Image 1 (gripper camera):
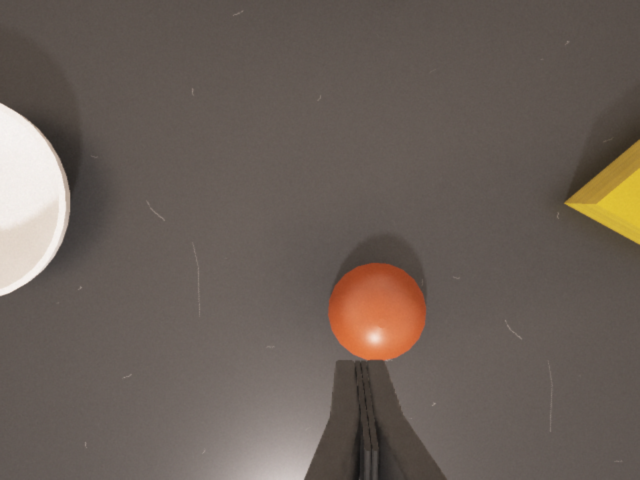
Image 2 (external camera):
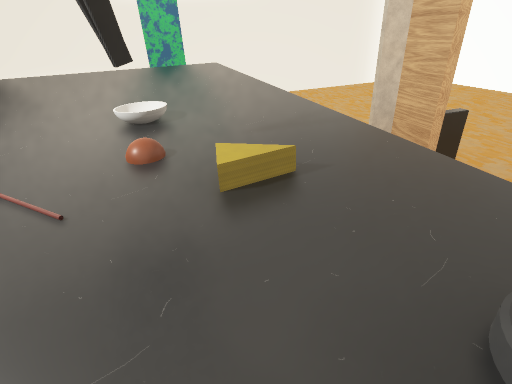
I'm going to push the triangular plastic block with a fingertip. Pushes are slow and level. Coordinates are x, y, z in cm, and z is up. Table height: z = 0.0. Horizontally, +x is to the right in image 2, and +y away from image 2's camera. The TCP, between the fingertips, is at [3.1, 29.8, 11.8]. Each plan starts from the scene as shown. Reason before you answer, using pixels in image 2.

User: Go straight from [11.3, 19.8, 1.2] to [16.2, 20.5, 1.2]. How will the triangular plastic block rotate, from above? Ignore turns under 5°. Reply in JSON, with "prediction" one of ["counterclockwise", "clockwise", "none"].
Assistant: Center of mass: [244, 163]
Path: [186, 172] to [230, 167]
The line of the push goes through the center of mass.
That leaves almost no lever to turn it.
Answer: {"prediction": "none"}

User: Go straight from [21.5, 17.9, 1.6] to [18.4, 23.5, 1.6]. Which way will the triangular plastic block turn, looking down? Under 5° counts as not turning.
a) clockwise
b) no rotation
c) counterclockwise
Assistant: Center of mass: [244, 163]
Path: [278, 172] to [250, 153]
Looking along the push, its line passes 1.9 cm right of the center of mass.
Pushing on the right turns it counterclockwise.
Answer: c

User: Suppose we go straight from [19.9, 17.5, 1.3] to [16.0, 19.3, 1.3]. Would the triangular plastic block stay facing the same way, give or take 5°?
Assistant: Center of mass: [244, 163]
Path: [263, 176] to [227, 171]
Looking along the push, its line passes 2.1 cm left of the center of mass.
Pushing on the left turns it clockwise.
Answer: No.

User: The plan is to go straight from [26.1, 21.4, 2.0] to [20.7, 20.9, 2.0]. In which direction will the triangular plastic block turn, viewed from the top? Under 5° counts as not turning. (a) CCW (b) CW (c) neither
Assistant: Center of mass: [244, 163]
Path: [316, 154] to [269, 157]
The line of the push goes through the center of mass.
The fingertip meets that side 61° from head-on, so it slides along it, and the force ends up right of the center of mass.
That turns it counterclockwise.
Answer: a

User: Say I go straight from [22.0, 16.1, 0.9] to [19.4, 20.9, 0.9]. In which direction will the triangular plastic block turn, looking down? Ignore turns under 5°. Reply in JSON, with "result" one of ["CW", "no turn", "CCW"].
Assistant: Center of mass: [244, 163]
Path: [284, 185] to [258, 167]
Looking along the push, its line passes 1.4 cm right of the center of mass.
Pushing on the right turns it counterclockwise.
Answer: {"result": "CCW"}
